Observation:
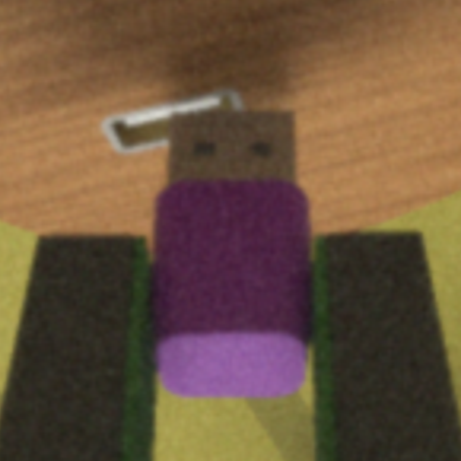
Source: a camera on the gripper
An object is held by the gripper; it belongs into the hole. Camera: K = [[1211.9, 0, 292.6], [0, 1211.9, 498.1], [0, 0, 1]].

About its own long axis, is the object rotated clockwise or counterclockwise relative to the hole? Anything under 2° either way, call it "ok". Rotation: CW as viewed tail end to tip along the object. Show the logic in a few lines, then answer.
Across its tip, its midline runs from (171, 127) to (295, 126)
Matched to the hole, that would run from (173, 138) to (293, 115)
So it's rolled about 12° clockwise
=> Clockwise

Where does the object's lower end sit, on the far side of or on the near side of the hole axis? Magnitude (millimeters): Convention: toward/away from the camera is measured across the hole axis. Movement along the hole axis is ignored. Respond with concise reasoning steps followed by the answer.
Tip at (233, 127), hole at (175, 122)
Gap along the axis ≈ 3.1 mm
Pushed straight in, it lands at (229, 100)
Its miss has a component of 15.5 px to the near side
Scale that way ≈ 6.16 px/mm
Offset = 15.5 / 6.16 = 2.5 mm
=> Near side, 2.5 mm

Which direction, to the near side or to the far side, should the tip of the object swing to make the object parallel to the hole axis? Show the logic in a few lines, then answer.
If it were straight, the object would be seen about 56° from end-on
It's seen about 41° from end-on
Its tail end leans 56 - 41 = 15° to the near side, so its tip points to the far side
=> Near side
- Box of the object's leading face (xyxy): [169, 107, 295, 145]
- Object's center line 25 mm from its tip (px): (232, 324)
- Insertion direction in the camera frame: [-0.13, -0.95, 0.30]
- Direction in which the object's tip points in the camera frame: [-0.02, -0.84, 0.54]
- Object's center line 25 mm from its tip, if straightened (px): (266, 362)
